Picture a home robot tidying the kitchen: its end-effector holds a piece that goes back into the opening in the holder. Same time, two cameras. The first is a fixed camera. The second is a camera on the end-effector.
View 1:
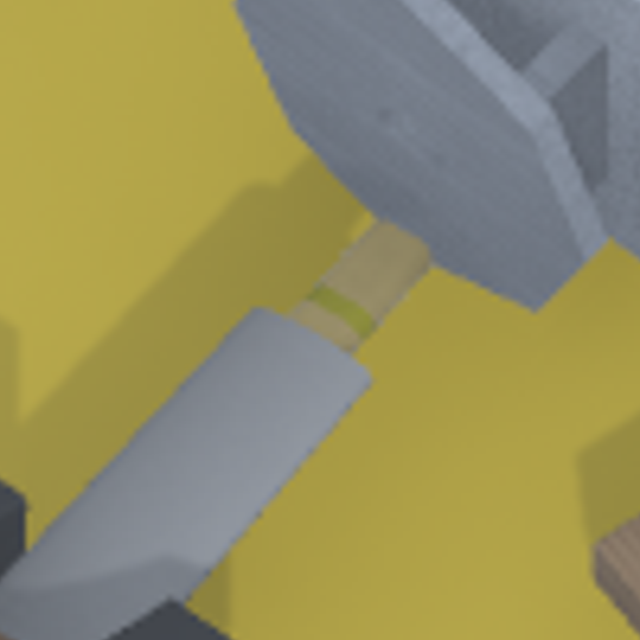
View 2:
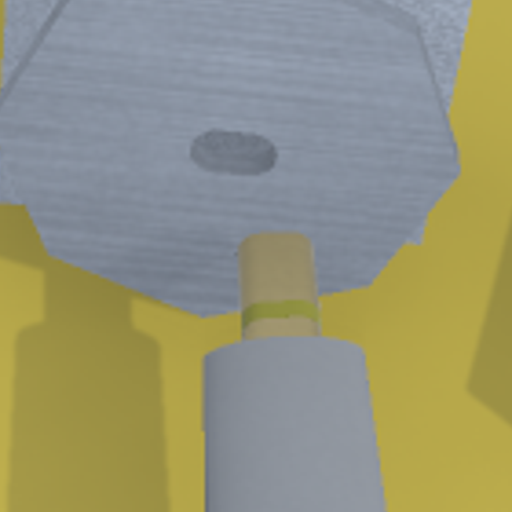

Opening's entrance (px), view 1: (413, 137)
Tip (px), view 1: (404, 241)
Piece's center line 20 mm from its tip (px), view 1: (232, 434)
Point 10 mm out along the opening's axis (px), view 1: (320, 225)
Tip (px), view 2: (275, 248)
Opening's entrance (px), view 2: (233, 153)
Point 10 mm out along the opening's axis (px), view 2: (228, 247)
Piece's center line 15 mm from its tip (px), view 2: (287, 402)
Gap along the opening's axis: 5.2 mm
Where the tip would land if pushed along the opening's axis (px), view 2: (276, 199)
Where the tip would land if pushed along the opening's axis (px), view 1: (452, 195)
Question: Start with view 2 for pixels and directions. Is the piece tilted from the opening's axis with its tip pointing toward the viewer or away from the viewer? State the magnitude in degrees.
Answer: Toward, 0.7 degrees
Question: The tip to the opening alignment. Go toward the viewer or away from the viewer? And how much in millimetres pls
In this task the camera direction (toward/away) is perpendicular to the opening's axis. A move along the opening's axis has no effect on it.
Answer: Toward, 4.4 mm
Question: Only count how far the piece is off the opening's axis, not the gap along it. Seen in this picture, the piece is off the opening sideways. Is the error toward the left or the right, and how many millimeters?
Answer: Toward the right, 3.3 mm
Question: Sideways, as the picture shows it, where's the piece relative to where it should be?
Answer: Too far right
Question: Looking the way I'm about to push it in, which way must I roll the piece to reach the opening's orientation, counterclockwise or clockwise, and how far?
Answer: Clockwise, 7.3°.
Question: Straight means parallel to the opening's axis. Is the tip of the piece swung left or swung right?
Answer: It's swung left.
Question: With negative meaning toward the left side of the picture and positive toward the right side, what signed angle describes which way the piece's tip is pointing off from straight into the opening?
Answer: -4.4°
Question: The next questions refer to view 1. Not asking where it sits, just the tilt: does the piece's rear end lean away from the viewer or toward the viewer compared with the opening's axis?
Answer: Toward
